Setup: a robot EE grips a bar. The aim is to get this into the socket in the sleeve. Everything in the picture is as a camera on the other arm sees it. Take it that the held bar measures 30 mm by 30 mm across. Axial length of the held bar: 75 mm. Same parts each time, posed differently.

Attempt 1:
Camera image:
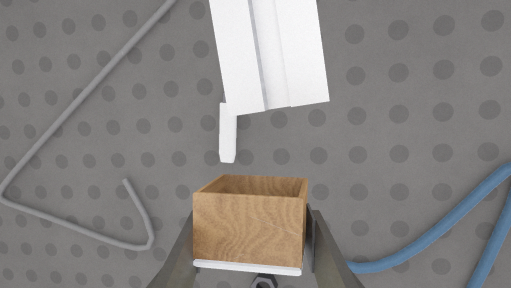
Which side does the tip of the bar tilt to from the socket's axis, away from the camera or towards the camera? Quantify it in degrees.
away, 1.7°
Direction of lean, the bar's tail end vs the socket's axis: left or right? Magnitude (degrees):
left, 9.9°
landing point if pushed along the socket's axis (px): x=281, y=186
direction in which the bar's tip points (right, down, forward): [0.16, 0.98, 0.12]

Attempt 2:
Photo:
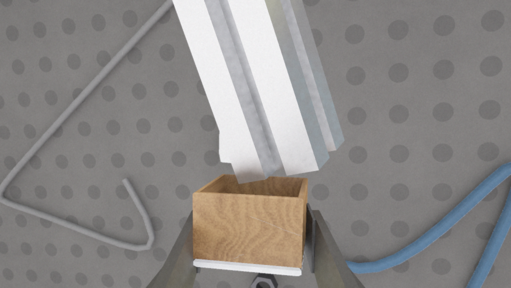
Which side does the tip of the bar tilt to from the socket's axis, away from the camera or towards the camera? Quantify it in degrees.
away, 5.5°
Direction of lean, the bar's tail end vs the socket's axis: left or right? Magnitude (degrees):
left, 19.4°
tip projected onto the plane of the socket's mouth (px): x=293, y=182
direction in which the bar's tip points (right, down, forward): [0.32, 0.93, 0.16]

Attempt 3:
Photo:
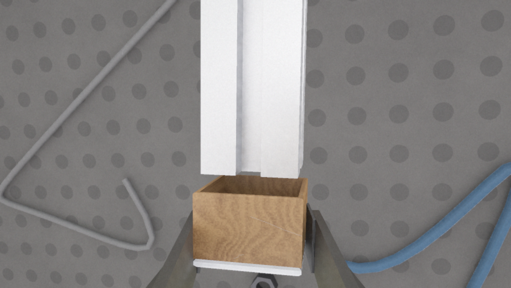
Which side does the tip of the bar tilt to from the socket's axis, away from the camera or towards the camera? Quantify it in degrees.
0.0°
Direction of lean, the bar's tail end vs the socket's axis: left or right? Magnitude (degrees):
0.0°
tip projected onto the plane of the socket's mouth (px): x=256, y=184
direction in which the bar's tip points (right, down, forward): [-0.01, 1.00, 0.10]

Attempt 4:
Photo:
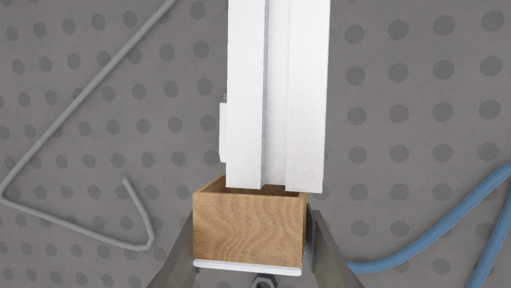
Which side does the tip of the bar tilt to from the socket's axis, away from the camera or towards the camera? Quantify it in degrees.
away, 0.1°
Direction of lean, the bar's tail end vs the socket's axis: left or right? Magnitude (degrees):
right, 0.4°
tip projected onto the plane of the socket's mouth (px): x=279, y=183
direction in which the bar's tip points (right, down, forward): [-0.02, 0.99, 0.10]

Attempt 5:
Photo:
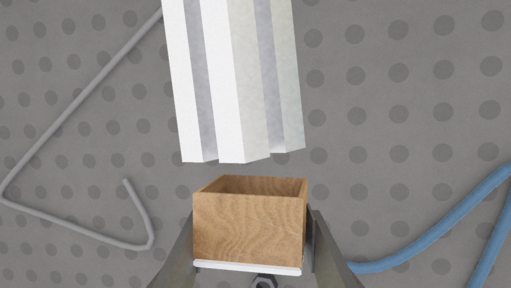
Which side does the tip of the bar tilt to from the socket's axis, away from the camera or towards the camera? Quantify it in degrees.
towards, 0.4°
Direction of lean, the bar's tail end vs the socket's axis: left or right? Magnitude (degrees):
left, 7.2°
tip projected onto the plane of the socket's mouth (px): x=244, y=184
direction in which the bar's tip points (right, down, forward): [0.11, 0.99, 0.09]

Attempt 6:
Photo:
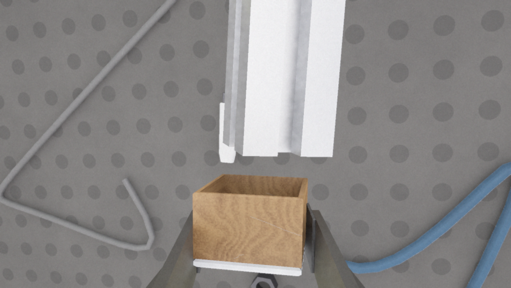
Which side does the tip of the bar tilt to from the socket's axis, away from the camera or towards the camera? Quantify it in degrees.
away, 1.4°
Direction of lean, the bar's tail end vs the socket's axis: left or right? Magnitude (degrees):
right, 2.5°
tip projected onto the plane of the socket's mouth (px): x=272, y=182
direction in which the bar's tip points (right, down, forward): [-0.06, 0.99, 0.12]

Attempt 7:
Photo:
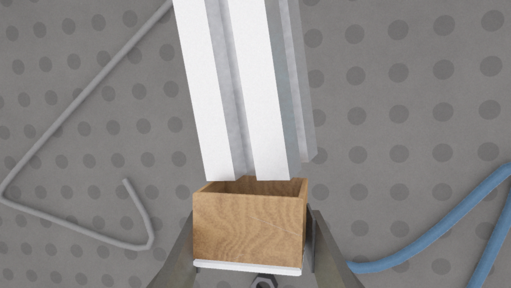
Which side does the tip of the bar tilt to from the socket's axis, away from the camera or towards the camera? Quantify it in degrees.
away, 5.9°
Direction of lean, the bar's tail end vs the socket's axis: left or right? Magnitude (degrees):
left, 9.6°
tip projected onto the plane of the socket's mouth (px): x=264, y=182
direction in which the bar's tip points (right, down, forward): [0.16, 0.97, 0.19]
